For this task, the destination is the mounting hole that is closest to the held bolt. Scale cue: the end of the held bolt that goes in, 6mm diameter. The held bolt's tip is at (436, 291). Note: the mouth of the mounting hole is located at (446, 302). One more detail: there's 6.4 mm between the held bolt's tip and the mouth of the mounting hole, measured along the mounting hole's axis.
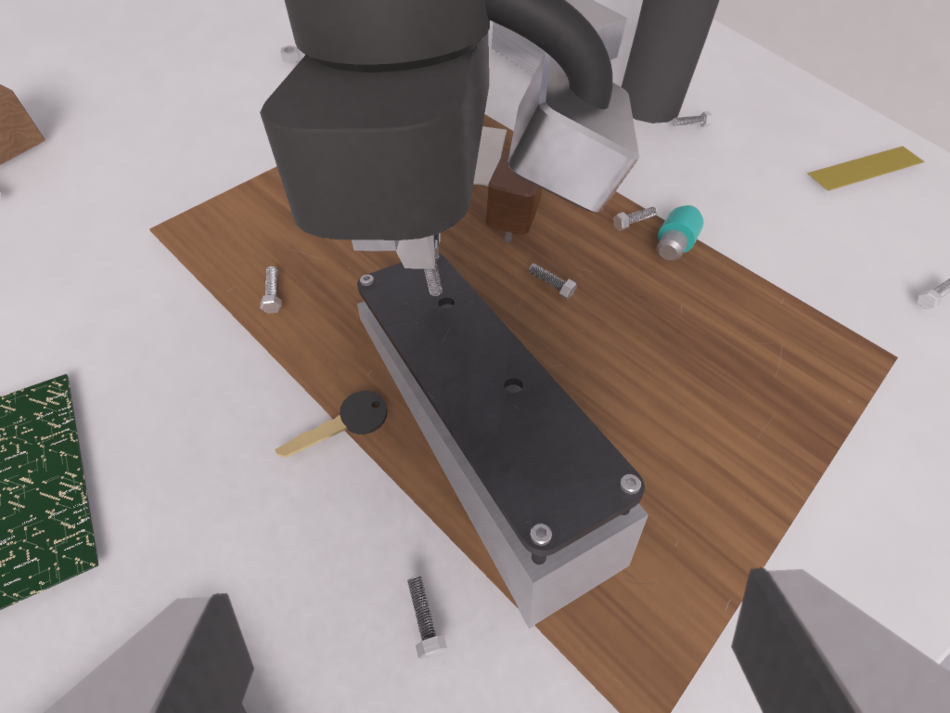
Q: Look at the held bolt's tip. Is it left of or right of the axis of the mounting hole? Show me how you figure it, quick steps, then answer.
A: Tip at (436, 291), mounting hole at (446, 302)
Gap along the axis ≈ 6.4 mm
Pushed straight in, it lands at (437, 302)
Its miss has a component of 8.9 px left
Scale that way ≈ 2.18 px/mm
Offset = 8.9 / 2.18 = 4.1 mm
Final answer: Left

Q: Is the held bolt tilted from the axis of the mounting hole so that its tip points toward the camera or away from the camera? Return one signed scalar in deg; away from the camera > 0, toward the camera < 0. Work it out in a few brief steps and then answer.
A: Tip at (436, 291)
10 mm back along its center line: (432, 275)
If it were straight, that would be at (433, 273)
The difference has a component of 1.2 px toward the camera
At about 1.39 px/mm, that's 1.2 / 1.39 = 0.9 mm
Its tail end leans asin(0.9 / 10) = 5° that way, so its tip points away from the camera
Final answer: 5

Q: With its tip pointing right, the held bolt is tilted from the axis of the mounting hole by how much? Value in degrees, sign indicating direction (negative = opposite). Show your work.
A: Tip at (436, 291)
10 mm back along its center line: (432, 275)
If it were straight, that would be at (433, 273)
The difference has a component of 1.6 px left
At about 2.29 px/mm, that's 1.6 / 2.29 = 0.7 mm
Its tail end leans asin(0.7 / 10) = 4° that way, so its tip points right
Final answer: 4

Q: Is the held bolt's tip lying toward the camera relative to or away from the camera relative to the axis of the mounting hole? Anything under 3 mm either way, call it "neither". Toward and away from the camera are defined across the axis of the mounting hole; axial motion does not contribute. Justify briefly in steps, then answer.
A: Tip at (436, 291), mounting hole at (446, 302)
Gap along the axis ≈ 6.4 mm
Pushed straight in, it lands at (437, 302)
Its miss has a component of 1.3 px away from the camera
Scale that way ≈ 1.41 px/mm
Offset = 1.3 / 1.41 = 0.9 mm
Final answer: neither
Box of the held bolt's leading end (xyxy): [429, 287, 442, 296]
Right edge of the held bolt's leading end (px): (442, 290)
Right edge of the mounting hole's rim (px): (454, 302)
